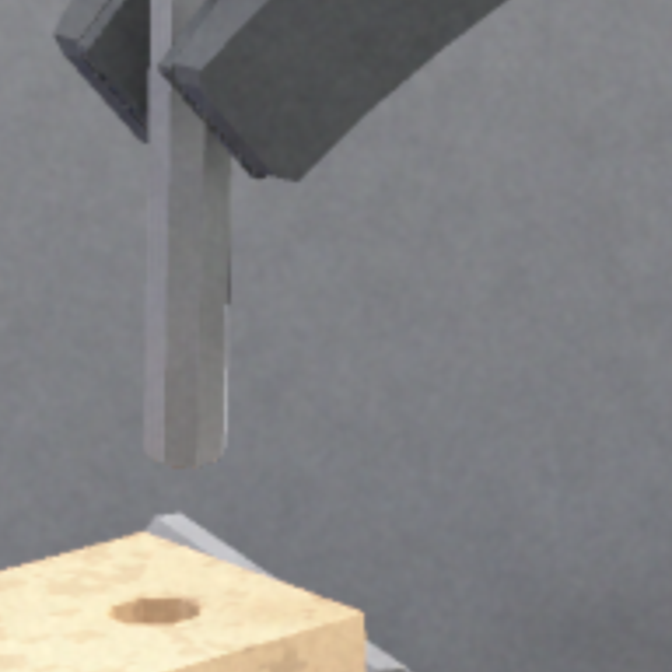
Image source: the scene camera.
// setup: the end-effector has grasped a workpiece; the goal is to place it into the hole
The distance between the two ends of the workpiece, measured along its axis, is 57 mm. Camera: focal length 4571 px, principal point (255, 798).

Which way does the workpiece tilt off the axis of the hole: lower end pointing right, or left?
left

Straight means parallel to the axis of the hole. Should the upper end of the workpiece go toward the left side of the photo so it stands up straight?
Yes

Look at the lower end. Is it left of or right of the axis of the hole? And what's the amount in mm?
3 mm right

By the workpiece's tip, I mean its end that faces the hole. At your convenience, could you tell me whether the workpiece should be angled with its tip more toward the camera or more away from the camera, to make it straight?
Toward

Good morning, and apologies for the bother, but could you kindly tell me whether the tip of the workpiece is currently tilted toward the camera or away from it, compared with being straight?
Away

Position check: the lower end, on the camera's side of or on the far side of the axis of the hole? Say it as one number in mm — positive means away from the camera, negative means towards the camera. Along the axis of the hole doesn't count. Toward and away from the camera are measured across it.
-1

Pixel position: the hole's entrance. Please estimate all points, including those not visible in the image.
(154, 609)

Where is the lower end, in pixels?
(184, 449)

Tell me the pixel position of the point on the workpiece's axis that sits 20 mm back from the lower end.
(189, 241)

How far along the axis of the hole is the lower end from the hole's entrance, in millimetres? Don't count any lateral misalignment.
15 mm

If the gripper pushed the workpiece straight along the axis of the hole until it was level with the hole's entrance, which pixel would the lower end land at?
(191, 610)
